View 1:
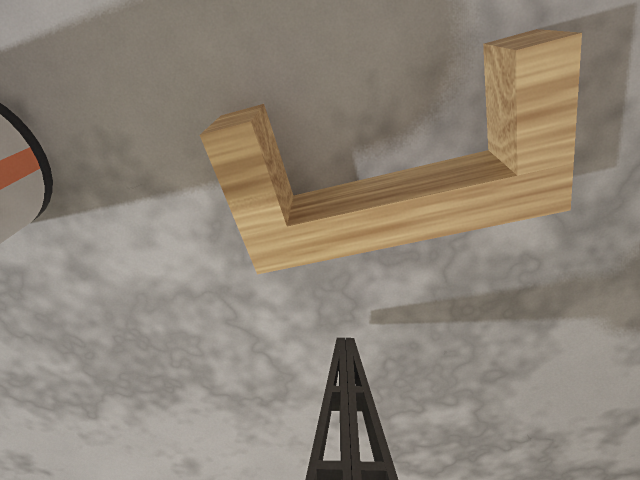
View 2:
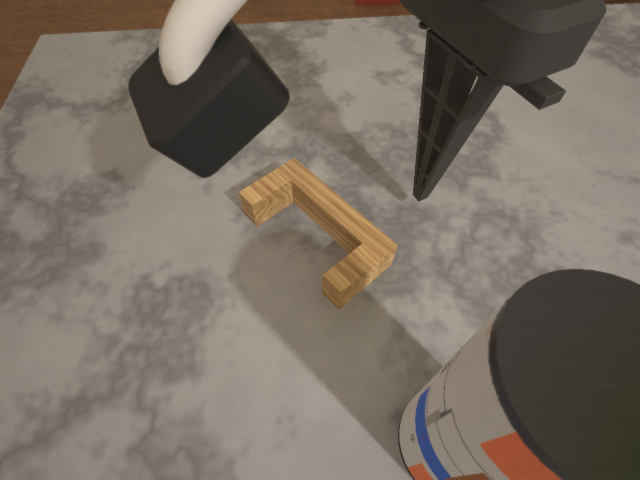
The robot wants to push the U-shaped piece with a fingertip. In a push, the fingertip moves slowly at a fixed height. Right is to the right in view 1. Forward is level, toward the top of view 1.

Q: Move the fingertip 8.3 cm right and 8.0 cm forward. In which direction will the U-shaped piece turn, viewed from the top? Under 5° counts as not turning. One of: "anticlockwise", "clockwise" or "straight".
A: straight
